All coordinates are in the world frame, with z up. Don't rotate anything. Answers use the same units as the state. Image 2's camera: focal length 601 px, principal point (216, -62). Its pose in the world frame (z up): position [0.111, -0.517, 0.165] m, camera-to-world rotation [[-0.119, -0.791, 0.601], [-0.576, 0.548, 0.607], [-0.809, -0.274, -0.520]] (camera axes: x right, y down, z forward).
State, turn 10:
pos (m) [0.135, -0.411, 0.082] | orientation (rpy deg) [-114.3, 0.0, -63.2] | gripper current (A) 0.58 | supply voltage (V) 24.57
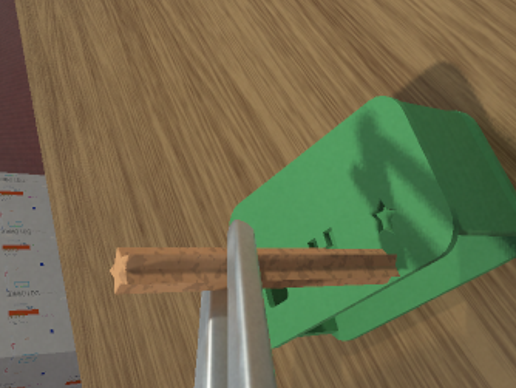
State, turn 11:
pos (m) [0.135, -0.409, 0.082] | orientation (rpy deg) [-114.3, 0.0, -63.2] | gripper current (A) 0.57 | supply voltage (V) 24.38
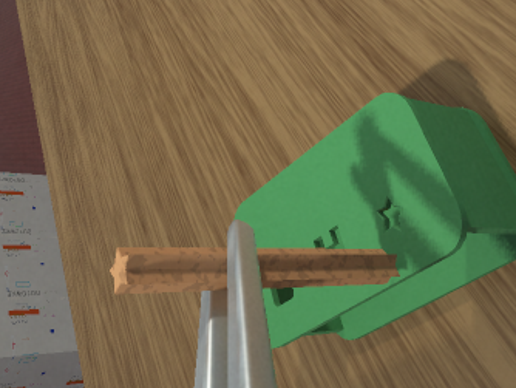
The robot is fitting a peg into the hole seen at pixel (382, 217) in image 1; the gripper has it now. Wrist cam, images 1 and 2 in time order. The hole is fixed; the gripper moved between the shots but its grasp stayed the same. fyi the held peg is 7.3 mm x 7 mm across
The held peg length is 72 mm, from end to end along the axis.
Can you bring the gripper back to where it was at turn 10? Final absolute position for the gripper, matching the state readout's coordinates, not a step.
[0.135, -0.411, 0.082]
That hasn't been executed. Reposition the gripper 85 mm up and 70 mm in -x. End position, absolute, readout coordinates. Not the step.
[0.065, -0.409, 0.167]
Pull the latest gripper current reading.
0.57 A
